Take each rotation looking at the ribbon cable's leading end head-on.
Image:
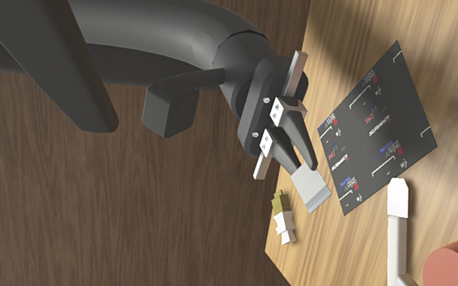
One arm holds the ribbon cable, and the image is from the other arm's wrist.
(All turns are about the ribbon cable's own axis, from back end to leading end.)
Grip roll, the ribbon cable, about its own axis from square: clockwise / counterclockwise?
Clockwise
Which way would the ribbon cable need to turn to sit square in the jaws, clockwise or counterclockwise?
Counterclockwise
